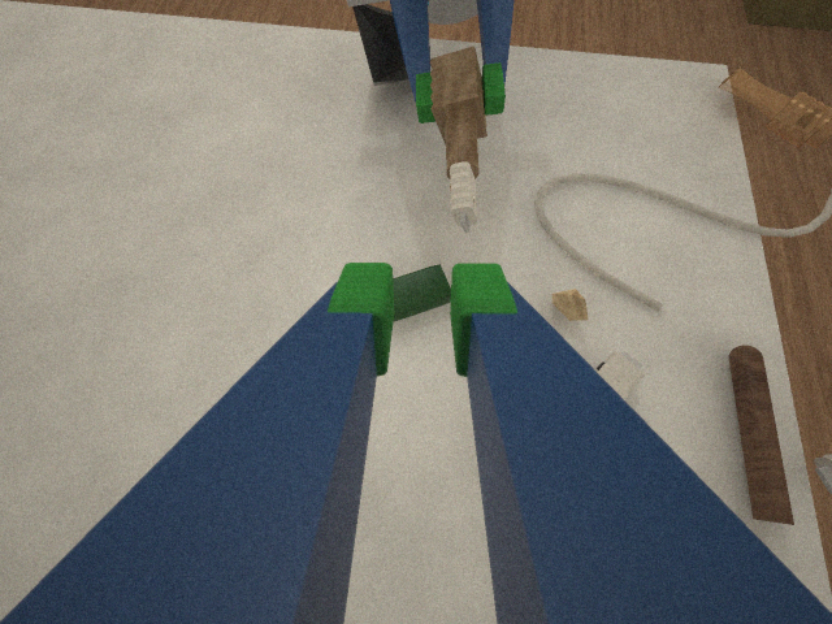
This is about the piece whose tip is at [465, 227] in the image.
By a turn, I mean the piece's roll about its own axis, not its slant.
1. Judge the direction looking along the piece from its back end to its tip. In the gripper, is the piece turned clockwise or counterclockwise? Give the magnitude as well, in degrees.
Clockwise, 11°
